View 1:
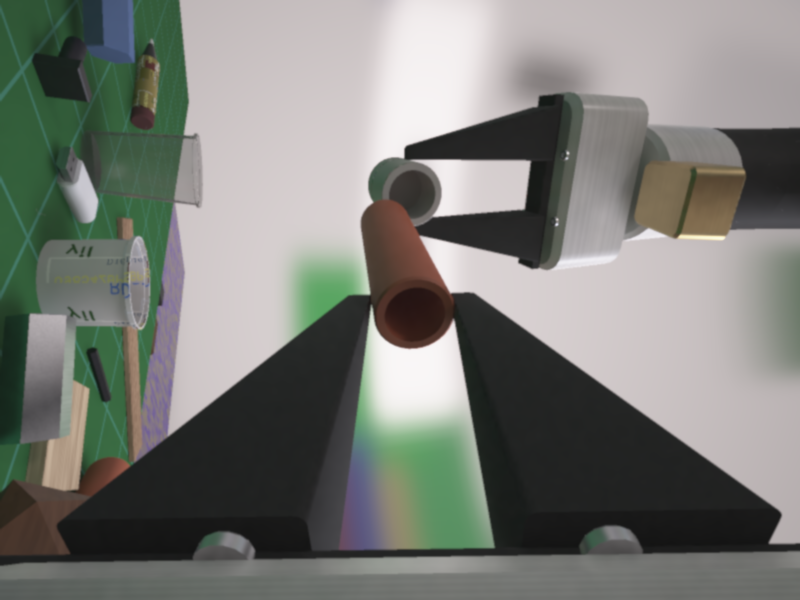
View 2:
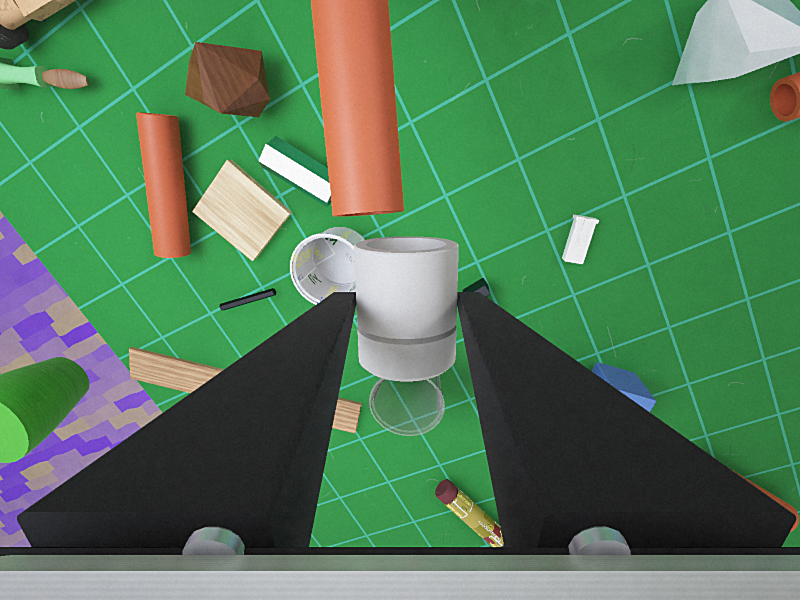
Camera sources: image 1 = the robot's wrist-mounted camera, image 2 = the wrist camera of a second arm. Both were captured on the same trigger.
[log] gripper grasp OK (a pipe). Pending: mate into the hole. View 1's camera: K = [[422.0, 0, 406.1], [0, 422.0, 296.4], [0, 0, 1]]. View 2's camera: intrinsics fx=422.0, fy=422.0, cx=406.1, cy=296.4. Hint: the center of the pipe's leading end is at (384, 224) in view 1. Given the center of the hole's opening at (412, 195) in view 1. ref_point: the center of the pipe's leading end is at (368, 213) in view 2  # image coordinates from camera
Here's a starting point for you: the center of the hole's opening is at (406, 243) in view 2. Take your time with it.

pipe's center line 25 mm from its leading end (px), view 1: (391, 242)
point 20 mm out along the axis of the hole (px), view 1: (426, 202)
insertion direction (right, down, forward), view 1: [-0.26, -0.36, 0.89]
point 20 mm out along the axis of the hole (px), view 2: (405, 166)
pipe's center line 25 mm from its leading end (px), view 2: (360, 125)
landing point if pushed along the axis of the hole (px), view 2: (369, 236)
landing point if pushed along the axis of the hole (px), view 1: (381, 220)

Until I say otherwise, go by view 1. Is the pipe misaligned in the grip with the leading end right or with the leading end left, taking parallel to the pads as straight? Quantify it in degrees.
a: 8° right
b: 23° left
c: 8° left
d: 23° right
c

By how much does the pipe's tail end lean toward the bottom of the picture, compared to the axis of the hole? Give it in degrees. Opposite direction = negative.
+4

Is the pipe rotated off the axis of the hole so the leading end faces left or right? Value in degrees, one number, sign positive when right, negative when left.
+7

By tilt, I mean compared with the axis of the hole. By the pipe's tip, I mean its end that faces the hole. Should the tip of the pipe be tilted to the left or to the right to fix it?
The tip should be tilted to the left.

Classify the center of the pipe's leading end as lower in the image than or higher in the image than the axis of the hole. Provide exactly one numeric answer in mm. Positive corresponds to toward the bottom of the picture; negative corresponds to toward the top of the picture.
+11

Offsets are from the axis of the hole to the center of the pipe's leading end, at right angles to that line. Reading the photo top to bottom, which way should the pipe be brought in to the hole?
Toward the top

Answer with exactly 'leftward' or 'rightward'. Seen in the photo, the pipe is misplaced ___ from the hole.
leftward

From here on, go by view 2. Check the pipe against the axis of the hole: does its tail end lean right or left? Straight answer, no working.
left

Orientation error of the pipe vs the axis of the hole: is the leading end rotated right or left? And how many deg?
4° right
